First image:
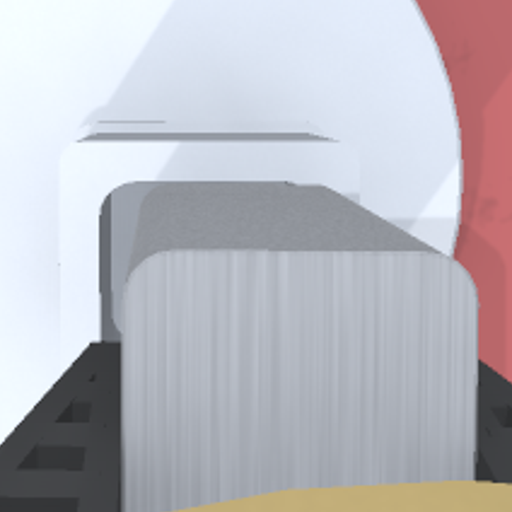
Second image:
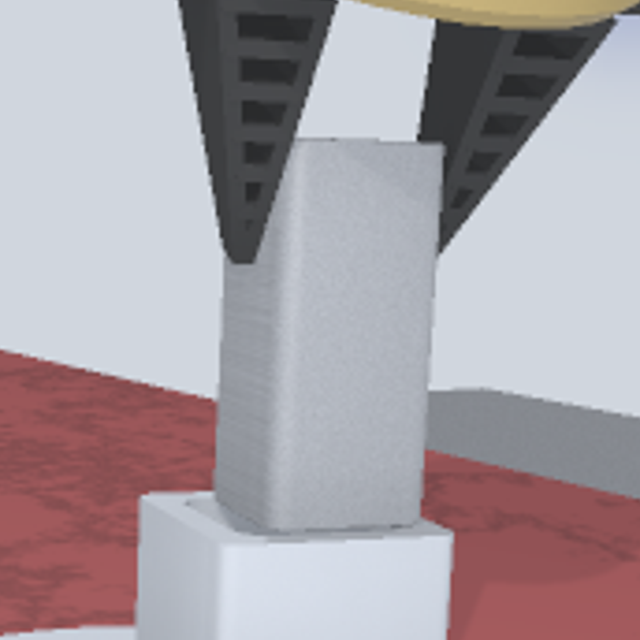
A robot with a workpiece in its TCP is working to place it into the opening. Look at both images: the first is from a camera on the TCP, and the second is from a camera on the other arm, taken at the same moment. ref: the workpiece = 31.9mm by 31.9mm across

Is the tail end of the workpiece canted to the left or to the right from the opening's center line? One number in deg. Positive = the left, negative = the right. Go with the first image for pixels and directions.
0
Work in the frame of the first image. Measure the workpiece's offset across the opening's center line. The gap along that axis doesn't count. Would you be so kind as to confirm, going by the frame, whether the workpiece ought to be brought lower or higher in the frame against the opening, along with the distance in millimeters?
Lower, 0.7 mm
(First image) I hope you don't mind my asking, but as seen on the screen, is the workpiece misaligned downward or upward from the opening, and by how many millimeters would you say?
Upward, 0.7 mm
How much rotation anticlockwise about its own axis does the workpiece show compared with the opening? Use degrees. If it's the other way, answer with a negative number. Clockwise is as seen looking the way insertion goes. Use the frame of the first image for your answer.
0
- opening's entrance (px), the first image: (209, 290)
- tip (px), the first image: (241, 286)
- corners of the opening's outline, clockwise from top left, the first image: (98, 181), (319, 180), (318, 399), (100, 399)
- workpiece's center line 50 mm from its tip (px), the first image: (276, 371)
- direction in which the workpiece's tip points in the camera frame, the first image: [0.02, -0.04, 1.00]
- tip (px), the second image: (314, 510)
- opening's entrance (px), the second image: (292, 513)
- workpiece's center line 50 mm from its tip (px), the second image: (329, 245)
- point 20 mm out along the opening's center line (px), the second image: (297, 408)
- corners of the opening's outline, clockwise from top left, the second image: (176, 499), (334, 493), (414, 529), (243, 537)
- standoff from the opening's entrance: 0.0003 m
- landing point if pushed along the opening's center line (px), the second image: (314, 512)
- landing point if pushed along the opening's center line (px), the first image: (241, 286)
